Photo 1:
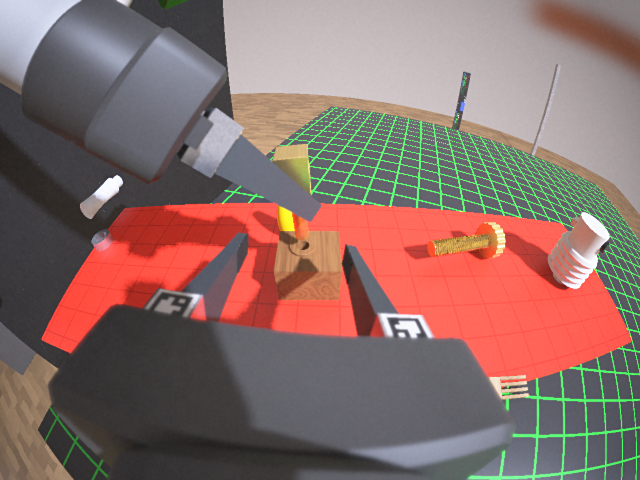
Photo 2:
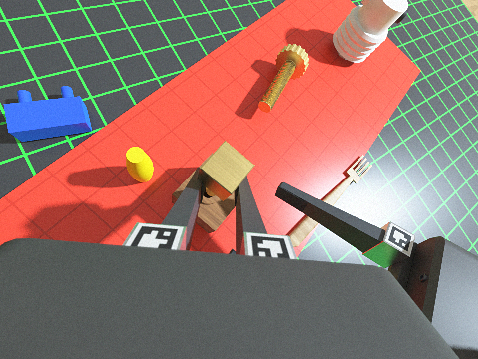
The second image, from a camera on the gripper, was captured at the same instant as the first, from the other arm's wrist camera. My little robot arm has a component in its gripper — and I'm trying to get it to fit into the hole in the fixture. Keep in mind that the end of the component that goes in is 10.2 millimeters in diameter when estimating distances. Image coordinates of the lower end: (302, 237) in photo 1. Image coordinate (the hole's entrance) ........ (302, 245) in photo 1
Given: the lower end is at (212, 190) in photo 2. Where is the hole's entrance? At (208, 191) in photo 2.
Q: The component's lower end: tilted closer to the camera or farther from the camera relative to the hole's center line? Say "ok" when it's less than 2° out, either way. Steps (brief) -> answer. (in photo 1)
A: If it were straight, the component would be seen about 49° from end-on
It's seen about 49° from end-on
Its back end leans 49 - 49 = 0°
Final answer: ok
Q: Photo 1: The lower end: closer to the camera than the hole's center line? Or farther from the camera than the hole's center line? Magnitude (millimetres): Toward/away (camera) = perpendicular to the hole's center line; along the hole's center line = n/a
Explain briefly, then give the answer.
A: Photo 1: lower end at (302, 237), hole at (302, 245)
Photo 2: lower end at (212, 190), hole at (208, 191)
Let g be the gap along the axis, d the offset away from photo 1's camera, and s the offset to the right in photo 1
s ≈ 0.2 mm
In photo 1 it looks 6.2 mm out along the axis: 0.73 g + 0.69 d = 6.2
In photo 2 it looks 1.9 mm across the axis (right is positive): -1.0 d + 0.08 s = 1.9
Solving: g = 10.3 mm, d = -1.9 mm
Final answer: Closer, 1.9 mm
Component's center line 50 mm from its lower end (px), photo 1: (294, 178)
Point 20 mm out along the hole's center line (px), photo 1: (301, 225)
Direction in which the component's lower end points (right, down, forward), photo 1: [0.06, 0.70, 0.71]
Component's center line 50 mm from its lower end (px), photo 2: (222, 175)
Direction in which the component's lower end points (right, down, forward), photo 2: [-0.24, 0.20, 0.95]
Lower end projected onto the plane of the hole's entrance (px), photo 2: (210, 192)
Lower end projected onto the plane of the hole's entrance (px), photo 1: (303, 247)
